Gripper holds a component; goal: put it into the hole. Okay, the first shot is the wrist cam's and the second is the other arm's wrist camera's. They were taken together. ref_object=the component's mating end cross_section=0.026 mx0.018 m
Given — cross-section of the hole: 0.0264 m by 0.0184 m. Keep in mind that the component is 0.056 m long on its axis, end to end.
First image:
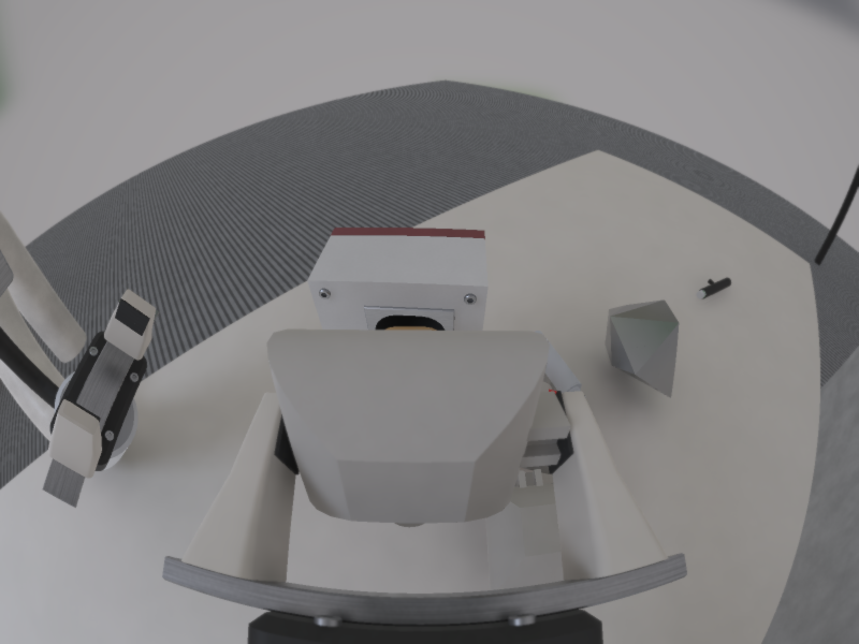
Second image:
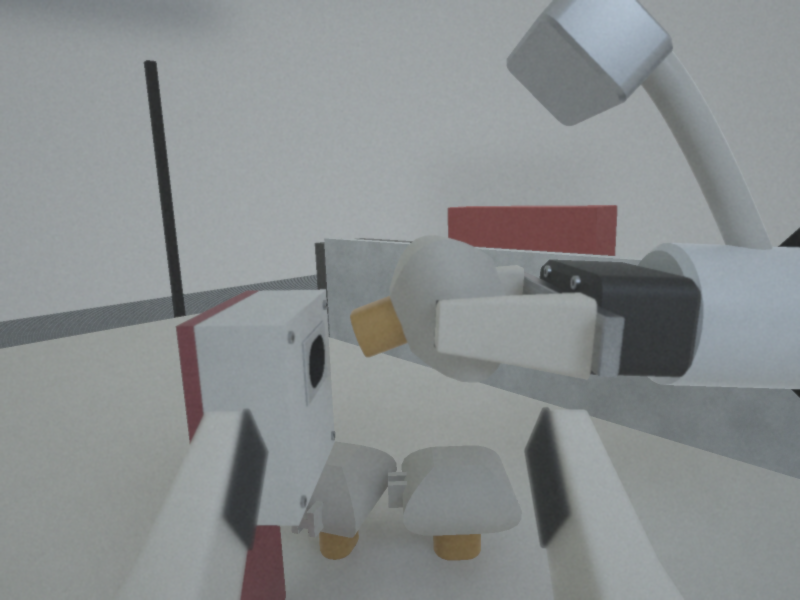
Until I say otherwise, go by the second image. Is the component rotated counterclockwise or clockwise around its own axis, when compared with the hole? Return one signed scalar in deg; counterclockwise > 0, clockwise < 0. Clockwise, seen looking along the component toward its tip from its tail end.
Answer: -2

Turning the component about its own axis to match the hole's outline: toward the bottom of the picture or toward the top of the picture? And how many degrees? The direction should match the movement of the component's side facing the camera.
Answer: down, 2°

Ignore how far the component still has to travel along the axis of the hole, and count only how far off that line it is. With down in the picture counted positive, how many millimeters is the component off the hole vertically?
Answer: -10.2 mm

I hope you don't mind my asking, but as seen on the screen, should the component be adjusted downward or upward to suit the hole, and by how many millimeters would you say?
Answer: Downward, 10.2 mm

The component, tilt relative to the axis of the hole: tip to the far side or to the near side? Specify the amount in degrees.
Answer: near side, 1°

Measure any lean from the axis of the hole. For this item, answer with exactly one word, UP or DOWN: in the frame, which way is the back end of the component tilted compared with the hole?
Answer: UP

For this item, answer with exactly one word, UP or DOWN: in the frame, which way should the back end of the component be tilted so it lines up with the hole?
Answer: DOWN
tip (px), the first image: [410, 350]
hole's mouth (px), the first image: [410, 333]
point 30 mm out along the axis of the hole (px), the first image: [399, 402]
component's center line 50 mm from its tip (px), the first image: [407, 474]
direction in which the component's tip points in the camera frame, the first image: [-0.02, -0.45, 0.89]
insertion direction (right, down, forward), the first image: [0.09, -0.72, 0.69]
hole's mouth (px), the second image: [317, 360]
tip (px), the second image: [359, 333]
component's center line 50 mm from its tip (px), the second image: [481, 287]
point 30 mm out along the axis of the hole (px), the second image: [394, 360]
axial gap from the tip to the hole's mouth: 16.4 mm
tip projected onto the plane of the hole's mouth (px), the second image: [317, 334]
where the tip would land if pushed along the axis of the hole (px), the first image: [416, 314]
